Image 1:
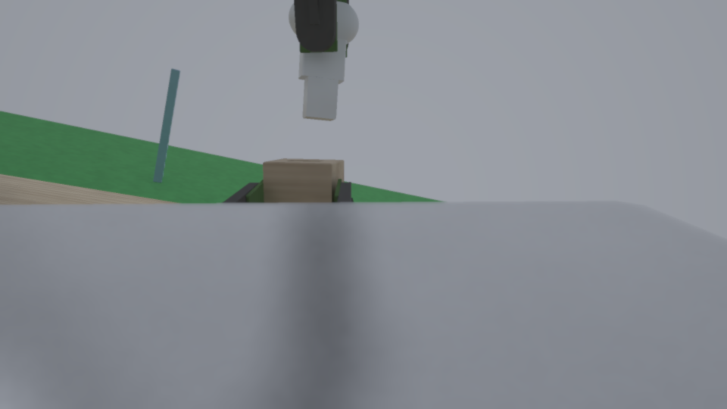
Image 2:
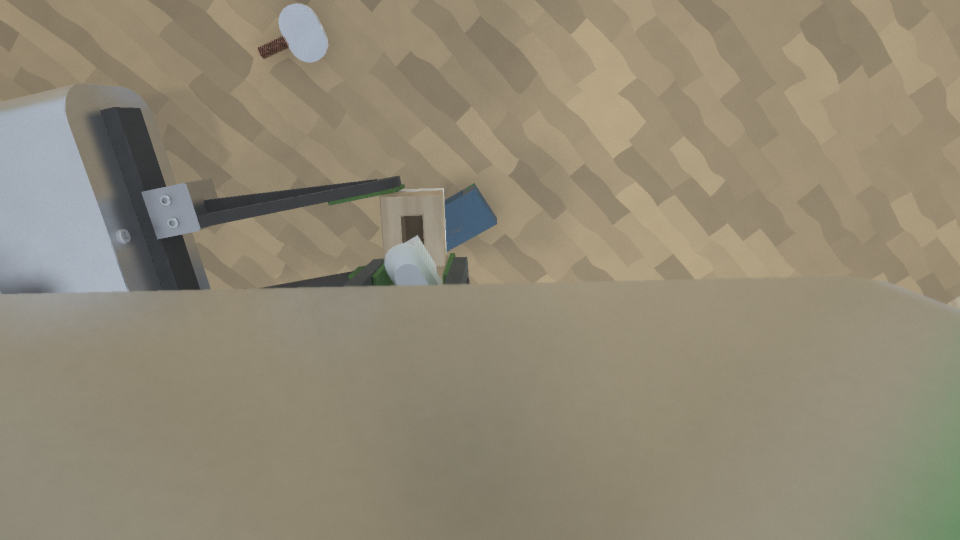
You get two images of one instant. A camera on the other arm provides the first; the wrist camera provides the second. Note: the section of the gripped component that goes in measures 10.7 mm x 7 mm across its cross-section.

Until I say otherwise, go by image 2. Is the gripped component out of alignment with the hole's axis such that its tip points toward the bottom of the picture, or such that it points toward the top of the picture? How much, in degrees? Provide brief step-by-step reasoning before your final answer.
Tip at [416, 255]
30 mm back along its center line: [419, 283]
If it were straight, that would be at [407, 280]
The difference has a component of 3.4 px toward the bottom of the picture
At about 3.71 px/mm, that's 3.4 / 3.71 = 0.9 mm
Its rear end leans asin(0.9 / 30) = 2° that way, so its tip points toward the top of the picture
=> 2° up
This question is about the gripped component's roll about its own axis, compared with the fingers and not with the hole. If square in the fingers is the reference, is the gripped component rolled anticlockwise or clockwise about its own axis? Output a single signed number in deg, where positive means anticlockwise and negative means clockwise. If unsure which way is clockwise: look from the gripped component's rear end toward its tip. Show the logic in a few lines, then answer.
Across its tip, its midline runs from [407, 260] to [426, 249]
Square in the fingers, that would run from [405, 255] to [427, 254]
So it's rolled about 28° anticlockwise
=> 28
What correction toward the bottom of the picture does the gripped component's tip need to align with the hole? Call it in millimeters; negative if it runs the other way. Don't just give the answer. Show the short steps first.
Tip at [416, 255], hole at [412, 232]
Gap along the axis ≈ 14.8 mm
Pushed straight in, it lands at [420, 245]
Its miss has a component of 12.7 px toward the bottom of the picture
Scale that way ≈ 2.94 px/mm
Offset = 12.7 / 2.94 = 4.3 mm
=> -4.3
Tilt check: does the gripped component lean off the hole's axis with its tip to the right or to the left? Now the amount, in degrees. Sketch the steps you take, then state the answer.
Tip at [416, 255]
30 mm back along its center line: [419, 283]
If it were straight, that would be at [407, 280]
The difference has a component of 12.1 px to the right
At about 3.86 px/mm, that's 12.1 / 3.86 = 3.1 mm
Its rear end leans asin(3.1 / 30) = 6° that way, so its tip points to the left
=> 6° left
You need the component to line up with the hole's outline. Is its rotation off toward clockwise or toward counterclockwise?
It's off toward counterclockwise.
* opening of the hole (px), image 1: [305, 160]
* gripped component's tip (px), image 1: [319, 118]
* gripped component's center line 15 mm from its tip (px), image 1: [321, 76]
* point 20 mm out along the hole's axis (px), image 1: [305, 103]
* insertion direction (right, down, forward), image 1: [-0.01, 0.99, 0.17]
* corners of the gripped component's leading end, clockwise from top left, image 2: [398, 246], [417, 235], [434, 263], [415, 273]
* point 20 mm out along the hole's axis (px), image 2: [406, 244]
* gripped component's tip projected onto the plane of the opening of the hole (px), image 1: [319, 160]
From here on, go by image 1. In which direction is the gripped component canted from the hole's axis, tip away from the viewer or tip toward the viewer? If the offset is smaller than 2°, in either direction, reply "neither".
toward
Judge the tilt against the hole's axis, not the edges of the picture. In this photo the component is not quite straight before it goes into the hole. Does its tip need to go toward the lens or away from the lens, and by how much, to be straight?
Away from the lens, 5°
